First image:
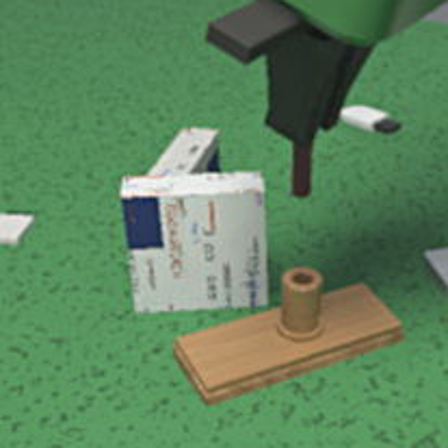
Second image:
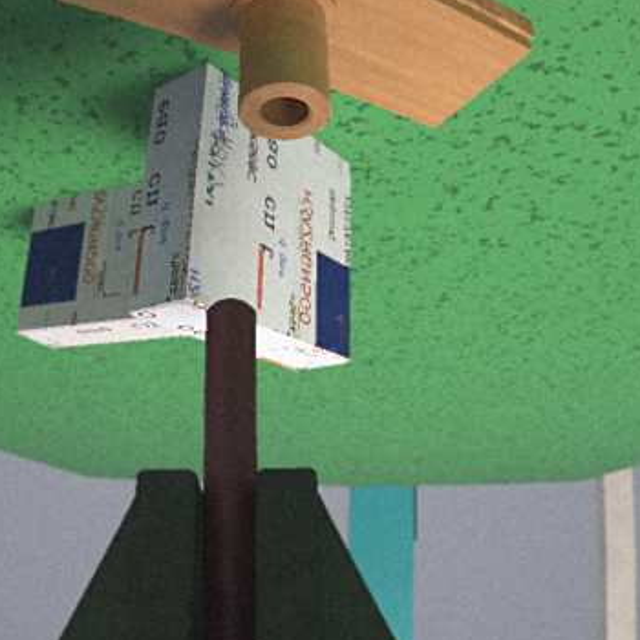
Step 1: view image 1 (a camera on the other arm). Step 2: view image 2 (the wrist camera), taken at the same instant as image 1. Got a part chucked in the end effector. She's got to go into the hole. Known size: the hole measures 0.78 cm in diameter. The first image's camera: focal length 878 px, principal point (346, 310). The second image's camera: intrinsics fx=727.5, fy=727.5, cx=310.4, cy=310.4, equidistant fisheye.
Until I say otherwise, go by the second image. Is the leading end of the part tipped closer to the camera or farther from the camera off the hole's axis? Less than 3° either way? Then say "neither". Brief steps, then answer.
Leading end at (231, 305)
30 mm back along its center line: (230, 511)
If it were straight, that would be at (230, 511)
The difference has a component of 0.0 px closer to the camera
At about 0.92 px/mm, that's 0.0 / 0.92 = 0.0 mm
Its back end leans asin(0.0 / 30) = 0° that way
Answer: neither
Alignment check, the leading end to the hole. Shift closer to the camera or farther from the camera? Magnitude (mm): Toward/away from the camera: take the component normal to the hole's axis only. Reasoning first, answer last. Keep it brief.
The second image: leading end at (231, 305), hole at (284, 114)
The first image: leading end at (300, 195), hole at (302, 278)
Let g be the gap along the axis, d the offset away from the second image's camera, and s the offset to the right in the second image
s ≈ -8.0 mm
In the second image it looks 27.4 mm out along the axis: 0.79 g + 0.61 d + 0.03 s = 27.4
In the first image it looks -1.9 mm across the axis (right is positive): -0.83 d - 0.55 s = -1.9
Solving: g = 29.1 mm, d = 7.6 mm
Answer: closer, 7.6 mm
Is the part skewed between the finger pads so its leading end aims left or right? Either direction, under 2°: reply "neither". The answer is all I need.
neither
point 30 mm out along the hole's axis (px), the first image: (305, 209)
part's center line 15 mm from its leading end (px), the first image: (302, 158)
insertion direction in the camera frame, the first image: [-0.07, 0.78, 0.62]
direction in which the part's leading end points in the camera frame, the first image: [-0.07, 0.78, 0.62]
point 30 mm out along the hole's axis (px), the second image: (287, 289)
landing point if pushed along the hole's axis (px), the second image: (234, 142)
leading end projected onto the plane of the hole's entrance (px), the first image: (298, 261)
